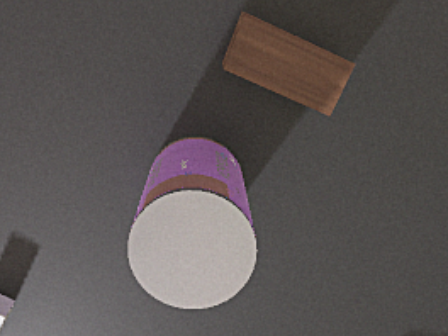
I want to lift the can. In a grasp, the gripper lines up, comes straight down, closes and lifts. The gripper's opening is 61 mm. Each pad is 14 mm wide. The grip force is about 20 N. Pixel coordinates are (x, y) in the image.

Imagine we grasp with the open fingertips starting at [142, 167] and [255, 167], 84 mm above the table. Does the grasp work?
No.
